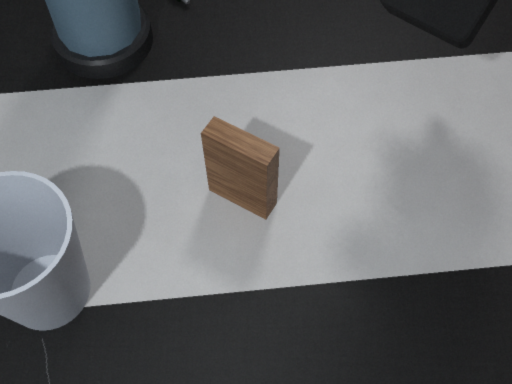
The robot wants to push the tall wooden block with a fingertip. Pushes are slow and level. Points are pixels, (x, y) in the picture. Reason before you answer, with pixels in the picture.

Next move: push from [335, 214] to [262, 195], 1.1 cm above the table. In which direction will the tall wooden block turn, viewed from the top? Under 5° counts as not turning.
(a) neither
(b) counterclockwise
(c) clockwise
Center of mass: [241, 170]
The line of the push goes through the center of mass.
That leaves almost no lever to turn it.
Answer: a
